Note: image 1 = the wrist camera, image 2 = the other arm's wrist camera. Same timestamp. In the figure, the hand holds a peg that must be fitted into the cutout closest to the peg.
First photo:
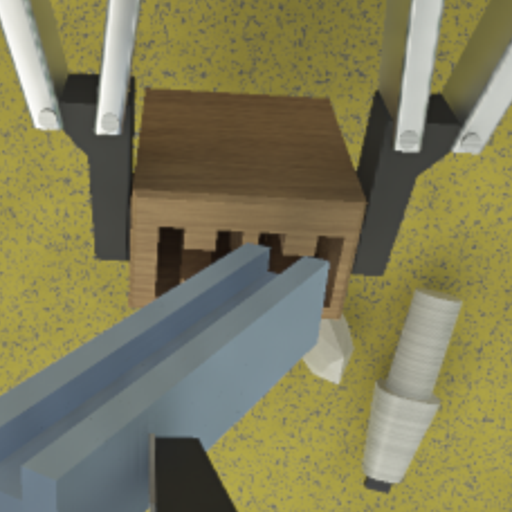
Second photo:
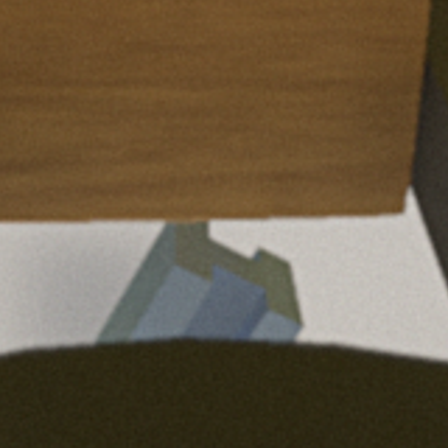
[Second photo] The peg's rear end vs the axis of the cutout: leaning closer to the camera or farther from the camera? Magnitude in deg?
13 degrees closer
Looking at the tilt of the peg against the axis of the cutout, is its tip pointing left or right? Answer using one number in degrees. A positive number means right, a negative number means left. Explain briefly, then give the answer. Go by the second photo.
Tip at [237, 263]
10 mm back along its center line: [205, 313]
If it were straight, that would be at [236, 313]
The difference has a component of 30.5 px left
At about 6.4 px/mm, that's 30.5 / 6.4 = 4.8 mm
Its rear end leans asin(4.8 / 10) = 29° that way, so its tip points right
So: 29
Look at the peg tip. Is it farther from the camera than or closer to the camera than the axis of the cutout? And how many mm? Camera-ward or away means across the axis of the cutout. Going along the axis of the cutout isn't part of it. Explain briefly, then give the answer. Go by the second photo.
The second photo: tip at [237, 263], cutout at [276, 146]
The first photo: tip at [282, 292], cutout at [295, 271]
Let g be the gap along the axis, d the offset away from the second photo's camera, and s the offset to the right in the second photo
s ≈ -5.3 mm
In the second photo it looks 18.0 mm out along the axis: 0.86 g - 0.51 d - 0.01 s = 18.0
In the first photo it looks 4.6 mm out along the axis: 0.54 g + 0.82 d + 0.18 s = 4.6
Solving: g = 17.9 mm, d = -5.0 mm
So: 5.0 mm closer
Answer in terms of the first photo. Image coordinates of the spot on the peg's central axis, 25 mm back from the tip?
[237, 327]
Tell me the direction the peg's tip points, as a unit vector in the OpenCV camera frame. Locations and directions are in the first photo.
[0.53, -0.37, 0.76]
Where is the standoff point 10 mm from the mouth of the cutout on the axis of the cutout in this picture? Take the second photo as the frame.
[274, 202]
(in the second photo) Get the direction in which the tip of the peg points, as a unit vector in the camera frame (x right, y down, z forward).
[0.50, -0.83, -0.25]
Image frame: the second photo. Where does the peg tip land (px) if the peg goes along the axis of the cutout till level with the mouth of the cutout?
[239, 162]
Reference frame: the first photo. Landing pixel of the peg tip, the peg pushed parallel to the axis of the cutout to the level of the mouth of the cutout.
[276, 255]
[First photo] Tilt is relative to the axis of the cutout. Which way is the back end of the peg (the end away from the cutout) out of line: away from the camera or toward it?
Toward it
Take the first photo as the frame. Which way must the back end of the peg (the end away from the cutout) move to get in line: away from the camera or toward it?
Away from the camera
